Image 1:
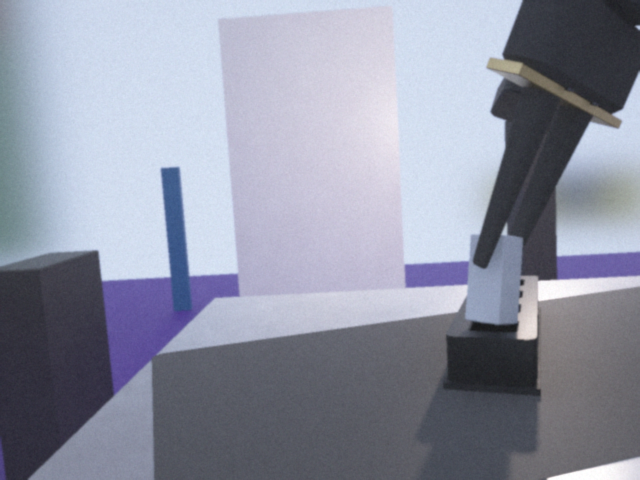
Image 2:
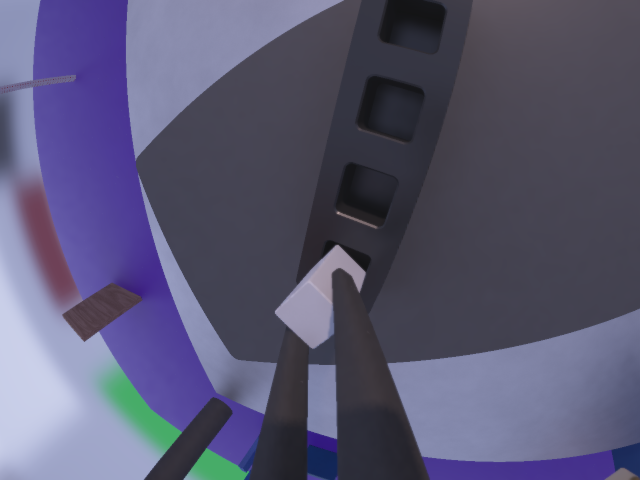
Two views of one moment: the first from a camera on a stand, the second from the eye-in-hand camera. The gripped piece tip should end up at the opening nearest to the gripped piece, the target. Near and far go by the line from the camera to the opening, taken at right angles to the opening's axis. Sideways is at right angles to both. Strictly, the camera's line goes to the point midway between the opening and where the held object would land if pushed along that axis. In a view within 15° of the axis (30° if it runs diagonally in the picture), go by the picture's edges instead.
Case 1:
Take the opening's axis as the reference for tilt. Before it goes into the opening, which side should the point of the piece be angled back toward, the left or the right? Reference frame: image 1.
It should be angled back toward the right.
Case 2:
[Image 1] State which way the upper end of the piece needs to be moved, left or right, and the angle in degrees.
Left, 5.0 degrees
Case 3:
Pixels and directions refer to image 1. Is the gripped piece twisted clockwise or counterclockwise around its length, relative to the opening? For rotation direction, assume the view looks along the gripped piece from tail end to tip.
clockwise
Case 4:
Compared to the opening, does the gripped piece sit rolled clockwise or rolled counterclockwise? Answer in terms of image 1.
clockwise
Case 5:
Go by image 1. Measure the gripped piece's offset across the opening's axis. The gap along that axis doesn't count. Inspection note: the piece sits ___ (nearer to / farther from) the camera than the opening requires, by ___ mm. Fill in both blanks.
Nearer to, 1.4 mm
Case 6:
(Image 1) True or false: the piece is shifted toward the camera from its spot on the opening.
True
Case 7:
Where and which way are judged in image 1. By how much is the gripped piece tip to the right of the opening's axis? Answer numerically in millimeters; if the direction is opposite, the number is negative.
-1.5
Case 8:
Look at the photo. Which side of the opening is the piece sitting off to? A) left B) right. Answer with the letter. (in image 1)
A
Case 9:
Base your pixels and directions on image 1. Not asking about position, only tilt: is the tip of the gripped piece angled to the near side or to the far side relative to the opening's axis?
near side
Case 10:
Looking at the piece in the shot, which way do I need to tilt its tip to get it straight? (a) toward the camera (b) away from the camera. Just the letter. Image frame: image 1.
b
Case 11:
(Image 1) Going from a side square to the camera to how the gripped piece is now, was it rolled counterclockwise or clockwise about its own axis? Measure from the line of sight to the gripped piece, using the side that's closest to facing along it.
clockwise
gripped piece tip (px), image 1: (491, 321)
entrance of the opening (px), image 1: (493, 325)
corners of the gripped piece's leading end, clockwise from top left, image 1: (465, 320), (485, 319), (517, 323), (498, 324)
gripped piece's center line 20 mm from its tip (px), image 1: (493, 289)
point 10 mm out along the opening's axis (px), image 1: (493, 309)
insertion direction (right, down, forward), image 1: [0.06, 0.99, 0.11]
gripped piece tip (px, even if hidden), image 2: (338, 271)
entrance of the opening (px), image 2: (342, 268)
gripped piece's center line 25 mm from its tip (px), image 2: (327, 289)
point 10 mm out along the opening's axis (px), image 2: (336, 276)
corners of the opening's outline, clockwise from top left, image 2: (326, 239), (371, 257), (357, 295), (316, 277)
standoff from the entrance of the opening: 2.5 mm
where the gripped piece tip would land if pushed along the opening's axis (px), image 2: (339, 269)
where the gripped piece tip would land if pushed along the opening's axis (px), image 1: (491, 325)
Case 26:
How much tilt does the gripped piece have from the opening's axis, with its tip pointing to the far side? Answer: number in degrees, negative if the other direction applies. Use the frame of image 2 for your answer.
+11.3
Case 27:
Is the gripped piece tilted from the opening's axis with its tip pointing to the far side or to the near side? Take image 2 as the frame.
far side
